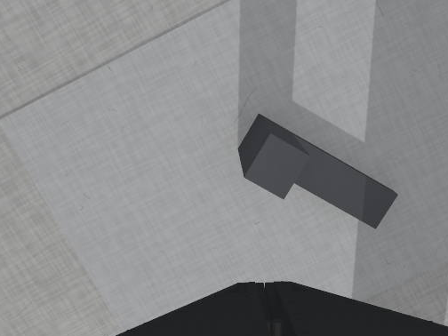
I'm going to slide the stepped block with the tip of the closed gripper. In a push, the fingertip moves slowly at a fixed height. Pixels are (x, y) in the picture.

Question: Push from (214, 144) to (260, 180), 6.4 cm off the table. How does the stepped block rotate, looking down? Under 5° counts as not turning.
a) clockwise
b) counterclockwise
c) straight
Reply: b
